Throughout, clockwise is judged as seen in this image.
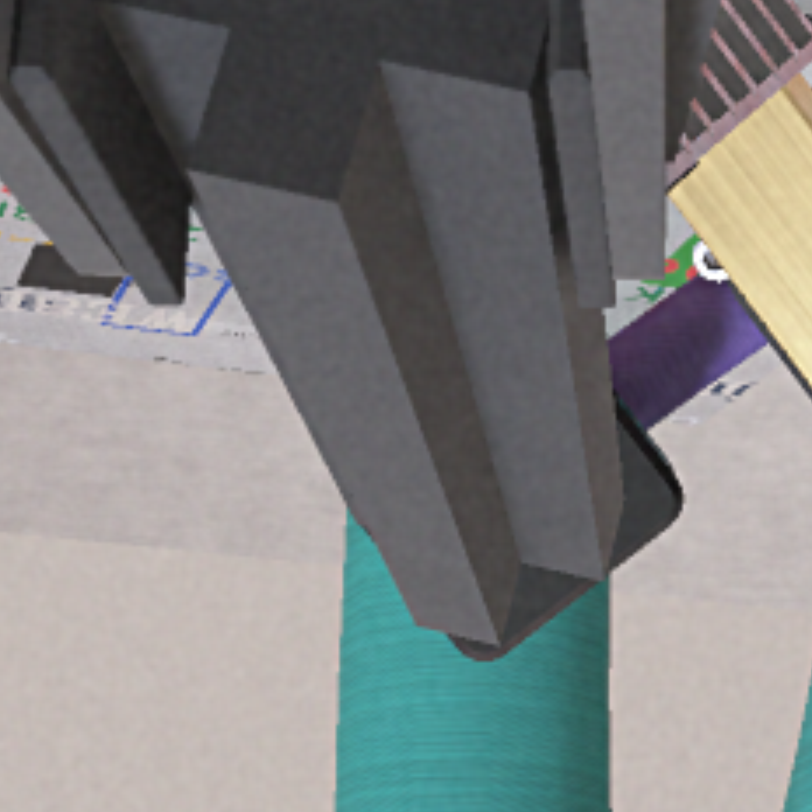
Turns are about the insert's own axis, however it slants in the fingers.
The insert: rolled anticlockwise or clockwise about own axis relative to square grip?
Clockwise
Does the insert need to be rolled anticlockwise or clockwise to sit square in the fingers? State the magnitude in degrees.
13° anticlockwise
